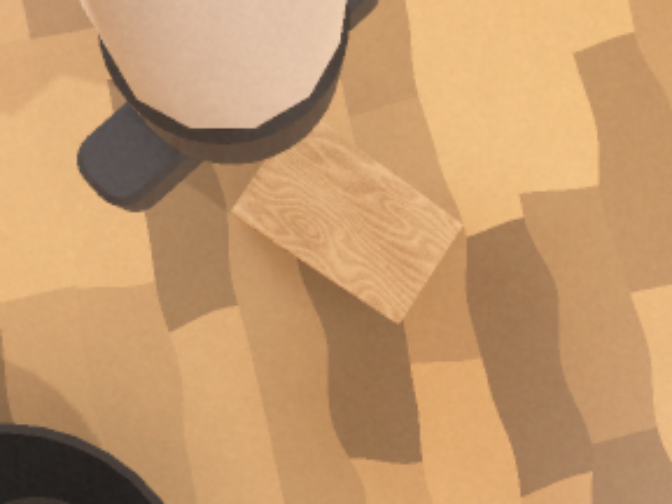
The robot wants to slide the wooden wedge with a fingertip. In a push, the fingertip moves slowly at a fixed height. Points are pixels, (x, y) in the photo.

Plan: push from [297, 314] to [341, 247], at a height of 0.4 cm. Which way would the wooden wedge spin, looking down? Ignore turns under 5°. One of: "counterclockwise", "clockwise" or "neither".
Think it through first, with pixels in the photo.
In the photo, it goes mostly up.
The center of mass is at [327, 204].
The push's line passes right of the center of mass.
Pushing up, right of the center of mass, turns it counterclockwise.
Answer: counterclockwise
